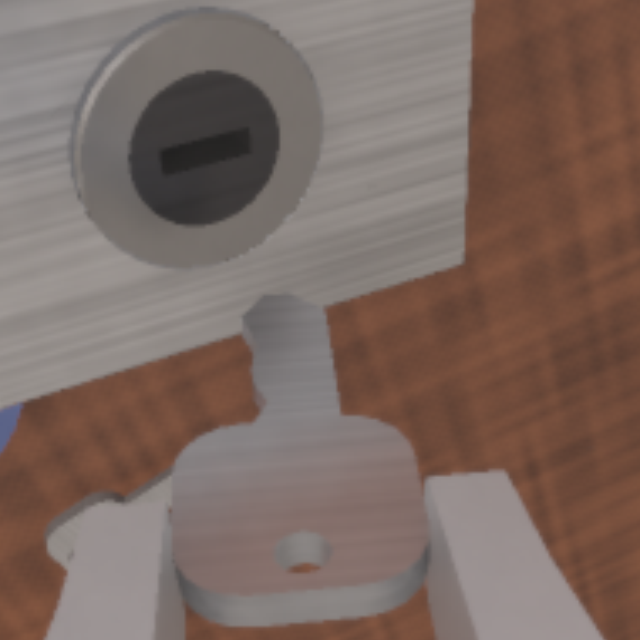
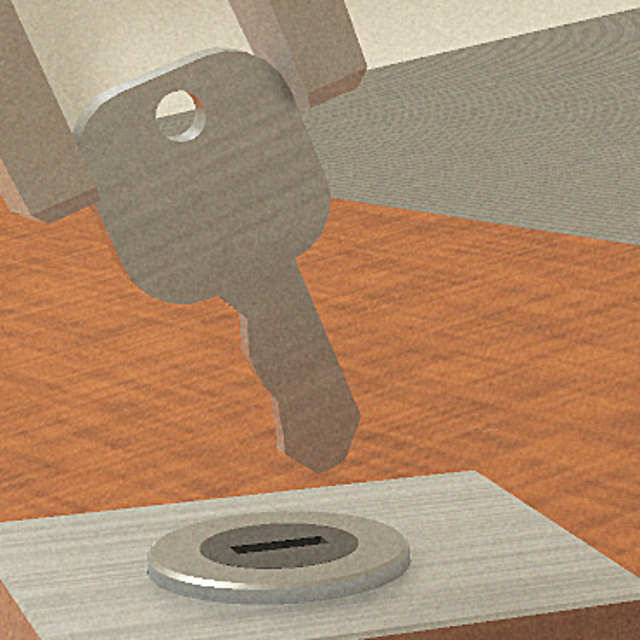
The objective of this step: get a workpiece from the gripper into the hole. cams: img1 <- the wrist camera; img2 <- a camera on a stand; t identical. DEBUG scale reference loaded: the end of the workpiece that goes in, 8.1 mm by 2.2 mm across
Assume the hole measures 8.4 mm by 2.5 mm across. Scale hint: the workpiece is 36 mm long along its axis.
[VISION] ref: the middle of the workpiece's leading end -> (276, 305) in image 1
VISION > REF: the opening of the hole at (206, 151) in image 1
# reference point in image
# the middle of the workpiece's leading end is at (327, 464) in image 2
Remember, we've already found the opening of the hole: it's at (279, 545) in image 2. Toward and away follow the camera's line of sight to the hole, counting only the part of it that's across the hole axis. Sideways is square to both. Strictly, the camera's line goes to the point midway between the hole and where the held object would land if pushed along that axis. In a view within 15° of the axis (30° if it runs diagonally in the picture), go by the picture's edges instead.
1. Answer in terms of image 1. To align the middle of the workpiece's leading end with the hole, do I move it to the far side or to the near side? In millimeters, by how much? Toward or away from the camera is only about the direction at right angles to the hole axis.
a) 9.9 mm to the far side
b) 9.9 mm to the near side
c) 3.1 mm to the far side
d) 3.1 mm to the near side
b
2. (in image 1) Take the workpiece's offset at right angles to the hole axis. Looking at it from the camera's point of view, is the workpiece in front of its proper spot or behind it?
behind
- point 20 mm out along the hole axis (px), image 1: (304, 257)
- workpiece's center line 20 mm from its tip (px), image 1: (292, 451)
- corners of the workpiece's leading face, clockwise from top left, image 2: (311, 468), (336, 455), (344, 461), (318, 474)
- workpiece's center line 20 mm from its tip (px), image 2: (236, 254)
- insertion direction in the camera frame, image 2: [-0.02, 0.97, 0.26]
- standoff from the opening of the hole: 10.0 mm
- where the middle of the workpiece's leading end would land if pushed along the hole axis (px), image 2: (330, 576)
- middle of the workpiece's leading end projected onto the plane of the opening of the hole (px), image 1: (232, 253)
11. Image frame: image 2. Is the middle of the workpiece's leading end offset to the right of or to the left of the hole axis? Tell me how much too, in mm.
right, 4.4 mm
